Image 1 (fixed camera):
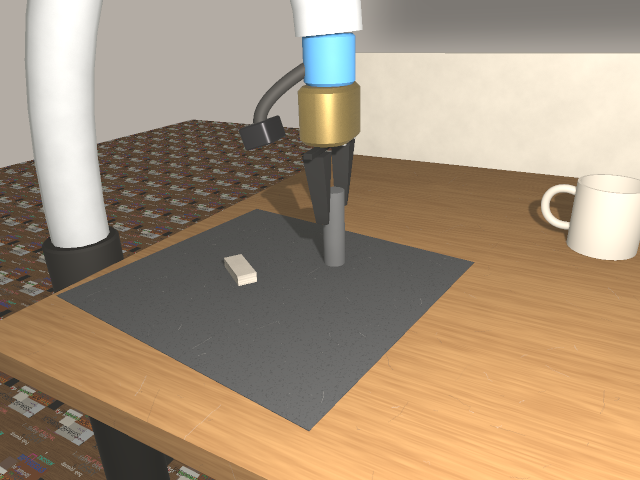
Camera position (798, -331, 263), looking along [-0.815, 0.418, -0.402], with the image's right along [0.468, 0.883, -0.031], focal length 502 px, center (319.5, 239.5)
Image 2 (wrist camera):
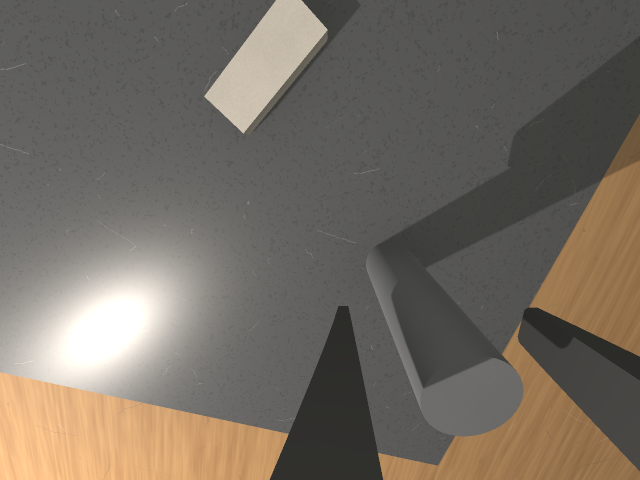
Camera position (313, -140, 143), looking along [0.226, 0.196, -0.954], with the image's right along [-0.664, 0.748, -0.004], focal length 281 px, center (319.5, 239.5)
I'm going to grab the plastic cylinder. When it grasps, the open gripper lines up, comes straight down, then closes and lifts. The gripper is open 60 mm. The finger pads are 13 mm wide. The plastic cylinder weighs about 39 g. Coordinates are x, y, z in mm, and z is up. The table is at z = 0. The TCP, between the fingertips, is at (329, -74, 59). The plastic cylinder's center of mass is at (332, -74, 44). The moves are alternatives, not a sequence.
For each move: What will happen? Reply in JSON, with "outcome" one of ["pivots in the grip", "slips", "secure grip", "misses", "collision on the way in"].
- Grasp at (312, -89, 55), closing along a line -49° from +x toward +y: {"outcome": "misses"}
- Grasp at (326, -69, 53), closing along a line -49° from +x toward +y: {"outcome": "secure grip"}
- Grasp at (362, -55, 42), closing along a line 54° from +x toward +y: {"outcome": "collision on the way in"}
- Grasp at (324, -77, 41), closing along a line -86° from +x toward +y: {"outcome": "secure grip"}
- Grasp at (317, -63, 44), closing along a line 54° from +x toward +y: {"outcome": "slips"}
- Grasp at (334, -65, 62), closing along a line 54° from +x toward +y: {"outcome": "secure grip"}
